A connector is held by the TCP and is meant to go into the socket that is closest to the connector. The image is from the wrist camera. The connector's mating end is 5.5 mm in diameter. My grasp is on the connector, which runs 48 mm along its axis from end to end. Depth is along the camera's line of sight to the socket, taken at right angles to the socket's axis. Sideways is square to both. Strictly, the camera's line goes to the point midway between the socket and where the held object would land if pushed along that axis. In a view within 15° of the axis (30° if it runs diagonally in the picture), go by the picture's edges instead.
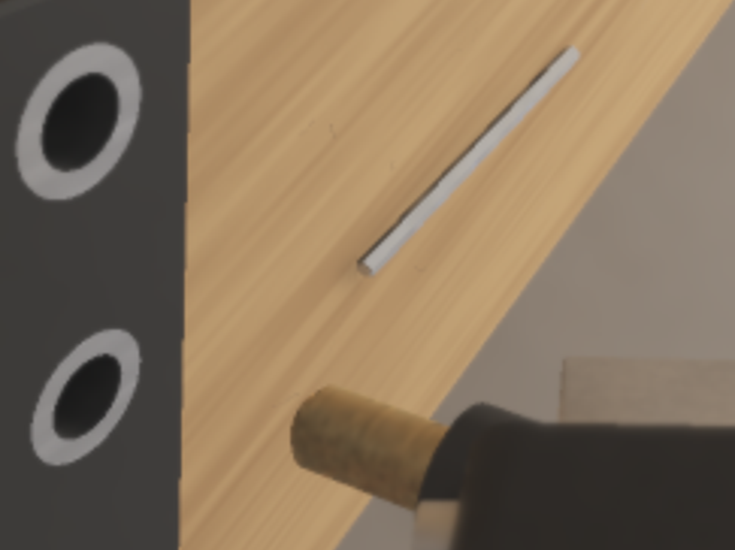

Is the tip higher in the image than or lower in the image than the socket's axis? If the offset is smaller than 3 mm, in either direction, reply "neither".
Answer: higher

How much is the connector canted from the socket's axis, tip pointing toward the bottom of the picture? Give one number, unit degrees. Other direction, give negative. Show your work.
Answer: Tip at (309, 422)
10 mm back along its center line: (445, 473)
If it were straight, that would be at (444, 489)
The difference has a component of 13.9 px toward the top of the picture
At about 16.85 px/mm, that's 13.9 / 16.85 = 0.8 mm
Its back end leans asin(0.8 / 10) = 5° that way, so its tip points toward the bottom of the picture
Answer: +5

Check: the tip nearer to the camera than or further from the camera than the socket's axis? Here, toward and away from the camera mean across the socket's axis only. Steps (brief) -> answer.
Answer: Tip at (309, 422), socket at (87, 396)
Gap along the axis ≈ 13.7 mm
Pushed straight in, it lands at (135, 336)
Its miss has a component of 9.7 px further from the camera
Scale that way ≈ 8.47 px/mm
Offset = 9.7 / 8.47 = 1.1 mm
Answer: further

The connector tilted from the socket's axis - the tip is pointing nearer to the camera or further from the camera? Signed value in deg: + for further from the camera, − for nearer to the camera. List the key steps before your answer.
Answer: If it were straight, the connector would be seen about 66° from end-on
It's seen about 60° from end-on
Its back end leans 66 - 60 = 6° nearer to the camera, so its tip points further from the camera
Answer: +6

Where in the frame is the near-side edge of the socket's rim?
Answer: (63, 385)

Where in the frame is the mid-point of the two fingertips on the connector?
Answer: (697, 503)

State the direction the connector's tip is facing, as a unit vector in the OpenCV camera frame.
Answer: [-0.90, -0.27, 0.33]

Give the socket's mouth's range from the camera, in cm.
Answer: 9.9 cm

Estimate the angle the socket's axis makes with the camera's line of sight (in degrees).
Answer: 58°

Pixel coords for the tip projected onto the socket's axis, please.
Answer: (263, 487)
